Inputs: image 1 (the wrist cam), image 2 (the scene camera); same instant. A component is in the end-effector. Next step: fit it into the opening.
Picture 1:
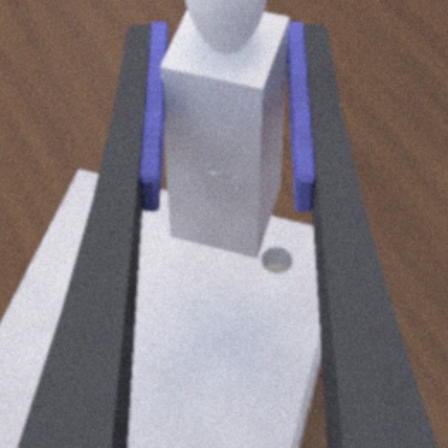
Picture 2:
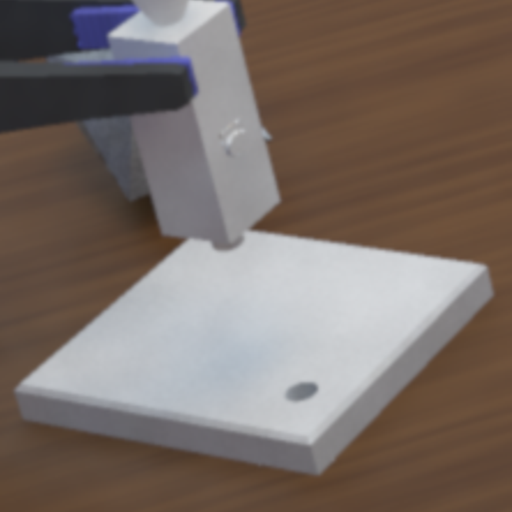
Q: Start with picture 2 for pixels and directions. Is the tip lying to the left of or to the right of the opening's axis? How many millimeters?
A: left, 5.1 mm
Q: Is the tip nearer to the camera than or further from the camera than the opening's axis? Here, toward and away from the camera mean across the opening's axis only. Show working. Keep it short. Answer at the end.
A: Picture 2: tip at x=228, y=243, opening at x=301, y=391
Picture 1: tip at x=226, y=230, opening at x=277, y=260
Let g be the gap along the axis, d the offset away from picture 2's camera, and s the offset to the right in picture 2
s ≈ -5.1 mm
In picture 2 it looks 25.6 mm out along the axis: 0.85 g + 0.52 d = 25.6
In picture 1 it looks -7.9 mm across the axis (right is positive): -0.85 d - 0.52 s = -7.9
Solving: g = 22.5 mm, d = 12.4 mm
Final answer: further
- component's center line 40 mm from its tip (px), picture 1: x=226, y=41
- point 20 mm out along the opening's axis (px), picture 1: x=280, y=187
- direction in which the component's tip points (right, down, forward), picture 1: [0.00, 0.77, 0.64]
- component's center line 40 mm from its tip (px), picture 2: x=168, y=19
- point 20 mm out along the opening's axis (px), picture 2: x=273, y=284
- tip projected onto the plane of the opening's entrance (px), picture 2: x=260, y=361
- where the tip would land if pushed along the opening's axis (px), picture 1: x=226, y=312
